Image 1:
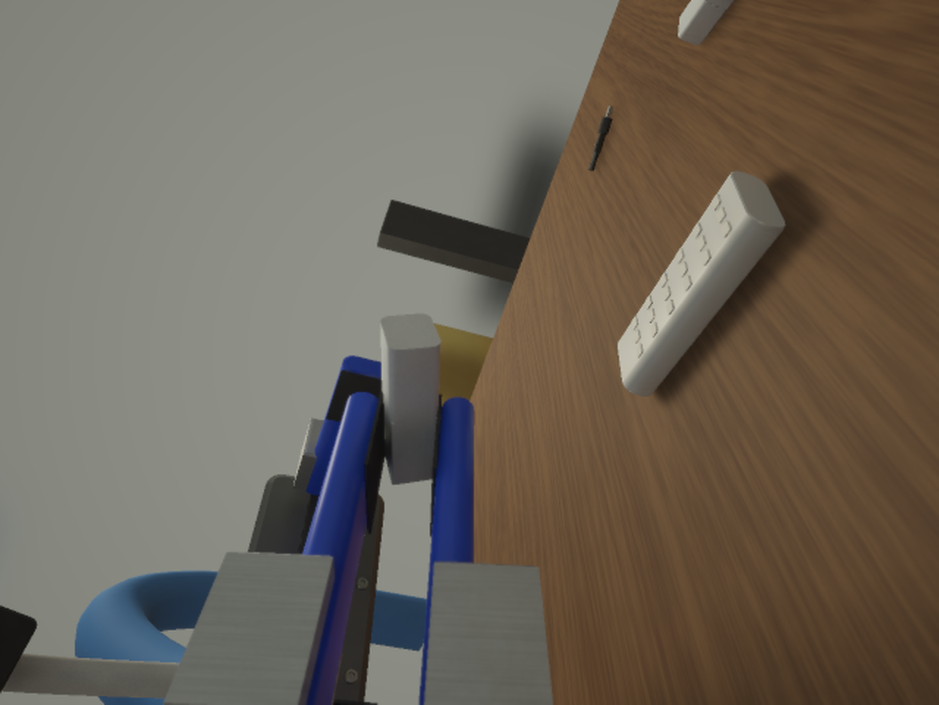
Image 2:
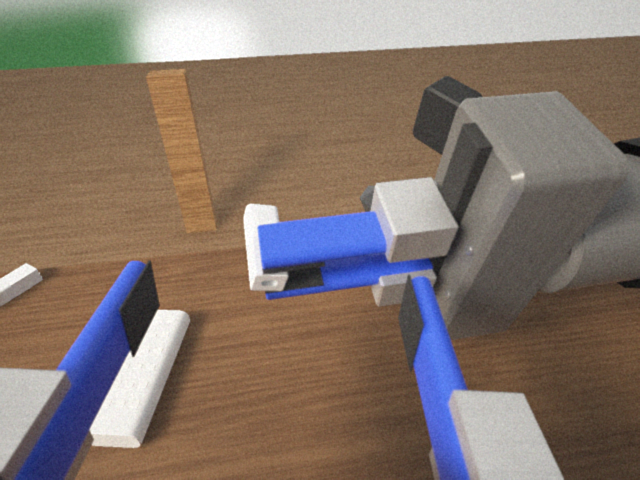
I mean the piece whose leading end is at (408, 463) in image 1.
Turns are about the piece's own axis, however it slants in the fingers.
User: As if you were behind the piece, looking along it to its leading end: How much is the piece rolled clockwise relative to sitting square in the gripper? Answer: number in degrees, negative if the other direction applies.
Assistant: -16

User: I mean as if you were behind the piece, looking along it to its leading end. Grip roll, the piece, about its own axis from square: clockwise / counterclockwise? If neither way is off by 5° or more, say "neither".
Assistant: Counterclockwise

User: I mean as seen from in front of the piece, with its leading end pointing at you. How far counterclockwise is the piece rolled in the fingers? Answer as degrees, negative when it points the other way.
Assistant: -16
